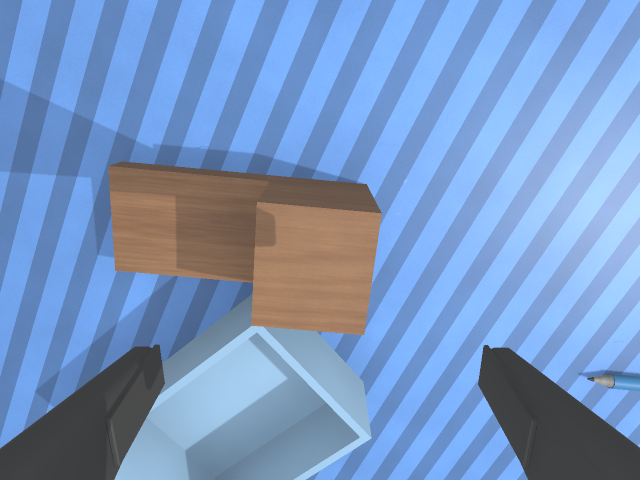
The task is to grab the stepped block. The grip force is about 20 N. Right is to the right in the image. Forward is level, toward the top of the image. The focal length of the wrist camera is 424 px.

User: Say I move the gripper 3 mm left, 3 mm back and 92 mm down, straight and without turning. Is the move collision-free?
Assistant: Yes

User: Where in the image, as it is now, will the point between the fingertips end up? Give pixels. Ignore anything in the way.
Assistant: (314, 250)
